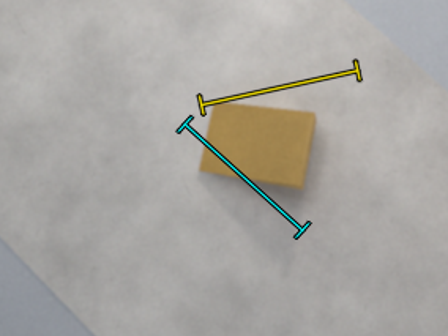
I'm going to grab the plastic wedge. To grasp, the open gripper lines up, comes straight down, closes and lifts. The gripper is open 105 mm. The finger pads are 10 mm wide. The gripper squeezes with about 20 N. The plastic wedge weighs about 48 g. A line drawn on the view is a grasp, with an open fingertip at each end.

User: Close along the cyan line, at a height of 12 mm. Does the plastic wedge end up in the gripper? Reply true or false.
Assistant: false
